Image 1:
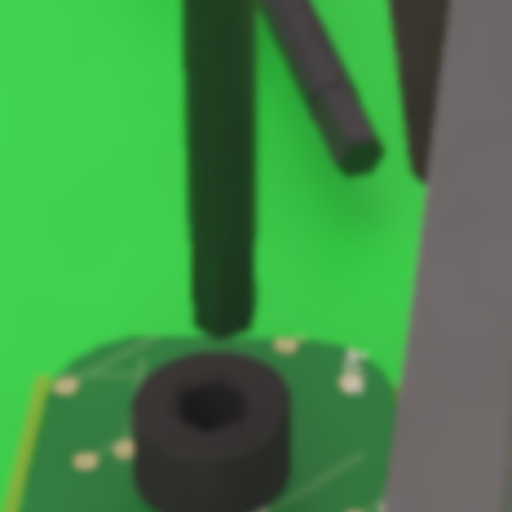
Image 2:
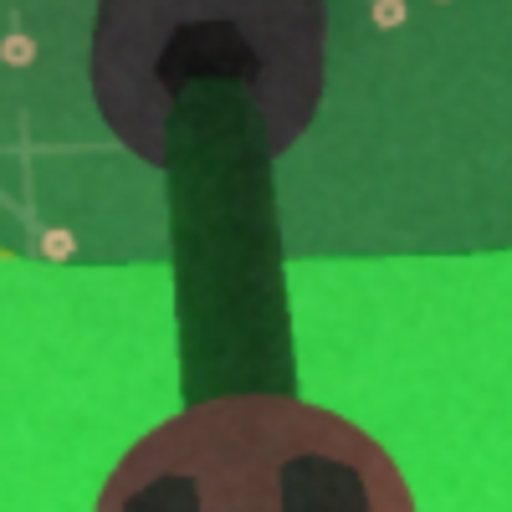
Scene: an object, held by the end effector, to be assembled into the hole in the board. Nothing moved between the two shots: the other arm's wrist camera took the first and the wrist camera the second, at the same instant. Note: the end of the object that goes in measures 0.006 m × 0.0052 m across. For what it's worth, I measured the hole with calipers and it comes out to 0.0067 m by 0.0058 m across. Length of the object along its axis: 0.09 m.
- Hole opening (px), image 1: x=211, y=400
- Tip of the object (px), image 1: x=224, y=319
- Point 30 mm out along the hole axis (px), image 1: x=206, y=128
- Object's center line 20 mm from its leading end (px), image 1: x=221, y=145
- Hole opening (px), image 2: x=206, y=72
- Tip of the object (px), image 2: x=214, y=119
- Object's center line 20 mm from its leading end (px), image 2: x=228, y=267
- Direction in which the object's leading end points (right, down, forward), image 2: [-0.02, -0.56, 0.83]
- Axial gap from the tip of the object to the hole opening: 10 mm
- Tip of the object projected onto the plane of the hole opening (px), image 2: x=221, y=49
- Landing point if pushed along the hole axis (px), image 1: x=225, y=408

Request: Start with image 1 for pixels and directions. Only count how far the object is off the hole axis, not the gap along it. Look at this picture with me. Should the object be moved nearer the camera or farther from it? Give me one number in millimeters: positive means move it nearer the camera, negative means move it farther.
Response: -1 mm

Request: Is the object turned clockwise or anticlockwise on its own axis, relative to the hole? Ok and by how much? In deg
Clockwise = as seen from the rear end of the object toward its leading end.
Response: 2° clockwise

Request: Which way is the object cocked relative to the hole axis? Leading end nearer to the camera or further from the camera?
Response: Further

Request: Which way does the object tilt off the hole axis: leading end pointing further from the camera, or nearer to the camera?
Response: Further

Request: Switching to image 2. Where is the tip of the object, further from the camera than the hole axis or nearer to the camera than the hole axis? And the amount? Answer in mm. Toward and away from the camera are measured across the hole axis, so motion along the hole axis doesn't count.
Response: 1 mm nearer
